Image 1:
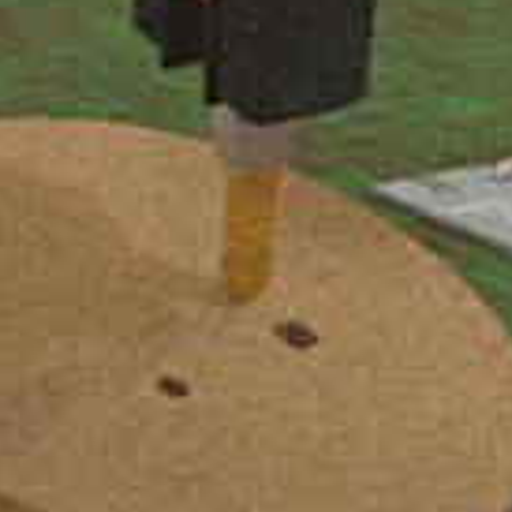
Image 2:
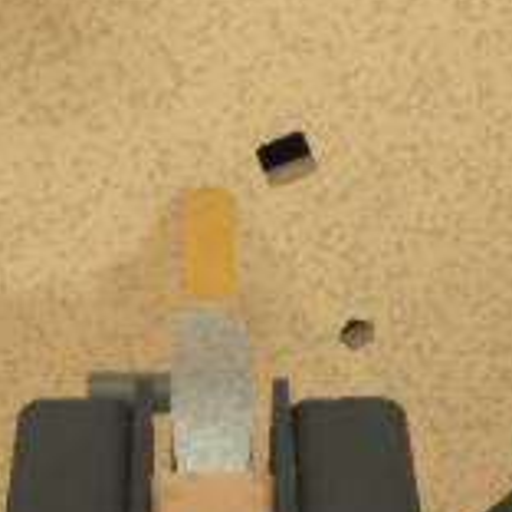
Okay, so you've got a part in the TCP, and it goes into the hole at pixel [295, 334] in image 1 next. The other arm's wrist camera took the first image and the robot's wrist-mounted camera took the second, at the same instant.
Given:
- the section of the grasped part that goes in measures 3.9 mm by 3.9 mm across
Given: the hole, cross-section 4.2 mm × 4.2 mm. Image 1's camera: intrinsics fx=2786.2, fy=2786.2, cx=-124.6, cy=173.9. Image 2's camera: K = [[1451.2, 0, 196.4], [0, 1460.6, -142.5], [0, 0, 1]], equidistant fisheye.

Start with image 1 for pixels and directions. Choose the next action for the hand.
Swing the part's rear end 13° right, pivoting on its tip. Turn it 20° counterclockwise, as seen from its rear end. Move the part 6.0 mm right and 3.1 mm to the near side. Then push it straight in.
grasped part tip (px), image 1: (244, 295)
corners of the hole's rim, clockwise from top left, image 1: (266, 329), (292, 317), (324, 340), (297, 352)
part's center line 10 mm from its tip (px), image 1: (250, 208)
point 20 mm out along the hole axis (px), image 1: (354, 168)
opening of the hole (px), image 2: (286, 159)
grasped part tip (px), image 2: (209, 198)
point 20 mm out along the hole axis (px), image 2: (345, 293)
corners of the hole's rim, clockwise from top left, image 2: (253, 148), (302, 128), (319, 171), (270, 191)
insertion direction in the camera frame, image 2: [-0.14, -0.26, 0.95]
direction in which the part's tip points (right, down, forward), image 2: [0.00, -0.42, 0.91]
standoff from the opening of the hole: 0.4 mm
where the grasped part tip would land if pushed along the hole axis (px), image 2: (208, 195)
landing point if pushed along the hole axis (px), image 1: (243, 299)
